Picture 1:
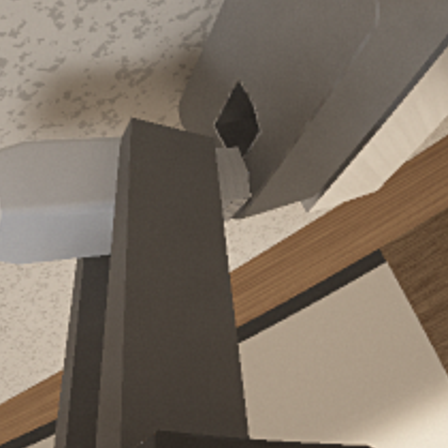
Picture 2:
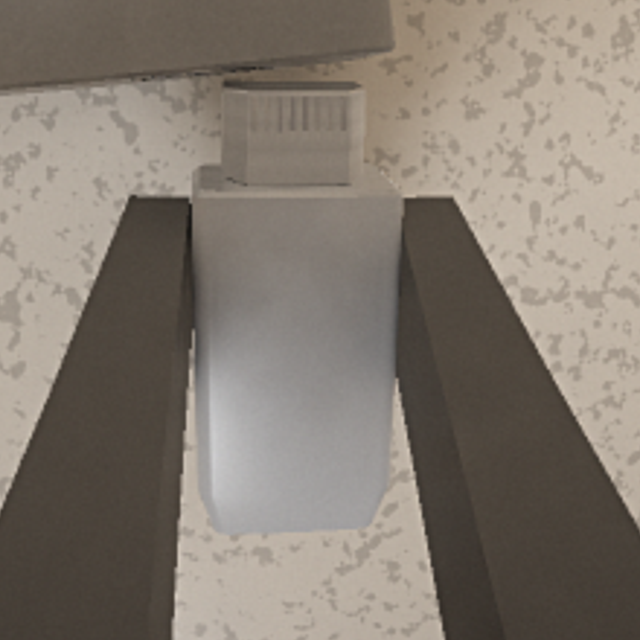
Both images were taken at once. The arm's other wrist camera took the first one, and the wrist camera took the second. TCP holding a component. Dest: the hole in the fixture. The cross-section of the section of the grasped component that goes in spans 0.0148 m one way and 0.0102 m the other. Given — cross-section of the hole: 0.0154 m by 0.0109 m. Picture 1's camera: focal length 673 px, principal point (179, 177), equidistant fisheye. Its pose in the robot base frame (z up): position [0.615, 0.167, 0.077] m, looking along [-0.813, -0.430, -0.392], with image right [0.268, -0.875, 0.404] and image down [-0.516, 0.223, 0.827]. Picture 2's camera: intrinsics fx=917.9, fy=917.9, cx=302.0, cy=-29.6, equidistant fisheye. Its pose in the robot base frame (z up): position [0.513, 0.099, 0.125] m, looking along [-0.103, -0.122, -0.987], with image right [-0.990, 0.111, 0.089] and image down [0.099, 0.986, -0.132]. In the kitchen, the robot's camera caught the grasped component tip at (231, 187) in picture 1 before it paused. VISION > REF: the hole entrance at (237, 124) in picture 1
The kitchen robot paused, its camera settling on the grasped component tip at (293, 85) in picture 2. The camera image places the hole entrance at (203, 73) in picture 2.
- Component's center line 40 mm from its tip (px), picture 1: (42, 203)
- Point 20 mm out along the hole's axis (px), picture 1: (148, 145)
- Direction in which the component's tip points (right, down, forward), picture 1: [0.88, -0.06, 0.47]
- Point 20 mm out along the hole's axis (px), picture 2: (223, 247)
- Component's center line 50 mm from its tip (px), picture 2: (288, 503)
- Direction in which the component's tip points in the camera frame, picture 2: [0.01, -1.00, 0.01]
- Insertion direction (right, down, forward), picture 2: [-0.11, -0.99, 0.12]
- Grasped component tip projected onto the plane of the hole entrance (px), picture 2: (291, 62)
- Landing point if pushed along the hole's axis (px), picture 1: (241, 185)
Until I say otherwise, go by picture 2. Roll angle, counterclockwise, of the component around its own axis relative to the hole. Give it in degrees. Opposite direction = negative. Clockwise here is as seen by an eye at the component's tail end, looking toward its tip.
-1
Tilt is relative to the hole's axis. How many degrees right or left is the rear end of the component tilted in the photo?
7° left.
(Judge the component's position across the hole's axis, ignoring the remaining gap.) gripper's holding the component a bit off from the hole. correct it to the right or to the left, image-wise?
to the left
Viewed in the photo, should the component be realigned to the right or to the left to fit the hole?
Left
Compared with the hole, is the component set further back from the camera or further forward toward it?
Further forward
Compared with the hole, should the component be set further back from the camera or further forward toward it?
Further back
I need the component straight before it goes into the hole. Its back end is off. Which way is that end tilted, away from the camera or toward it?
Away from the camera.
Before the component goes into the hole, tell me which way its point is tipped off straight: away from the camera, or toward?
Toward
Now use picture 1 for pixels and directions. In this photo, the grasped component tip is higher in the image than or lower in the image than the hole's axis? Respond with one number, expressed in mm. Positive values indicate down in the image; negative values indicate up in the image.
12.0
